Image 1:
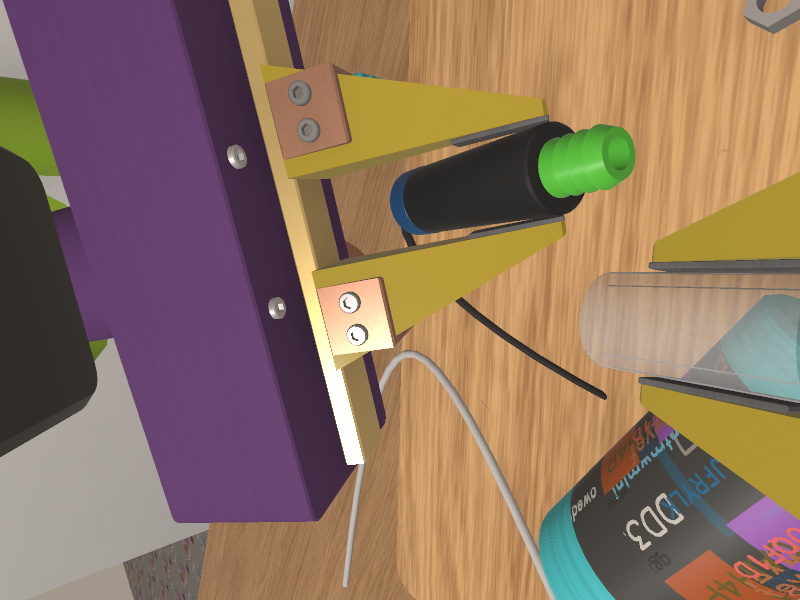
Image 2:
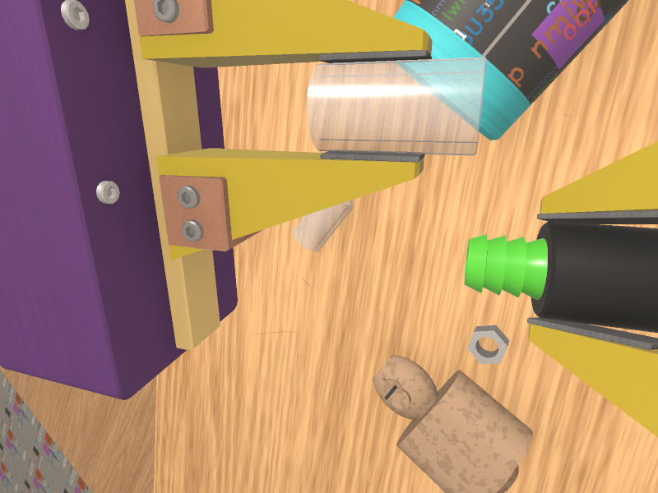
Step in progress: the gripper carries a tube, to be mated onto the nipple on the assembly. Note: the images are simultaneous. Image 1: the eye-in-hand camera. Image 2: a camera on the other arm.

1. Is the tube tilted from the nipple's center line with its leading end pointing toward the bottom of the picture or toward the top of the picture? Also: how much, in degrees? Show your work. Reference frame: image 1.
Leading end at (609, 319)
20 mm back along its center line: (721, 329)
If it were straight, that would be at (720, 329)
The difference has a component of 0.7 px toward the bottom of the picture
At about 6.28 px/mm, that's 0.7 / 6.28 = 0.1 mm
Its back end leans asin(0.1 / 20) = 0° that way
Answer: 0 degrees

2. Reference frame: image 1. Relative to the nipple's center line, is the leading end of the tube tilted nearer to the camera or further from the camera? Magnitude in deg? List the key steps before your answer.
Leading end at (609, 319)
20 mm back along its center line: (721, 329)
If it were straight, that would be at (720, 329)
The difference has a component of 1.1 px further from the camera
At about 3.53 px/mm, that's 1.1 / 3.53 = 0.3 mm
Its back end leans asin(0.3 / 20) = 1° that way, so its leading end points nearer to the camera
Answer: 1 degree nearer

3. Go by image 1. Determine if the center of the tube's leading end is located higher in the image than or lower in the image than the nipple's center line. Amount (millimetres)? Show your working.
Leading end at (609, 319), nipple at (619, 153)
Gap along the axis ≈ 0.5 mm
Pushed straight on, it lands at (607, 319)
Its miss has a component of 164.7 px toward the bottom of the picture
Scale that way ≈ 5.22 px/mm
Offset = 164.7 / 5.22 = 31.6 mm
Answer: 31.6 mm lower

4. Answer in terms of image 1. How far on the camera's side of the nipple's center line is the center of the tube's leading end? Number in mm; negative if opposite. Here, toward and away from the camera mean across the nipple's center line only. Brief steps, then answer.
Image 1: leading end at (609, 319), nipple at (619, 153)
Image 2: leading end at (480, 108), nipple at (466, 261)
Let g be the gap along the axis, d the offset away from image 1's camera, and s the offset downward in image 1
s ≈ 31.5 mm
In image 1 it looks -5.9 mm out along the axis: 0.82 g + 0.57 d - 0.1 s = -5.9
In image 2 it looks 0.1 mm out along the axis: 1.0 g + 0.04 d - 0.01 s = 0.1
Solving: g = 0.6 mm, d = -5.8 mm
Answer: 5.8
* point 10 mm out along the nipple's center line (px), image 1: (669, 141)
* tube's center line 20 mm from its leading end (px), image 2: (380, 108)
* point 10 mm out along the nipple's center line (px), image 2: (420, 257)
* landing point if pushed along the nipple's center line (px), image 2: (483, 108)
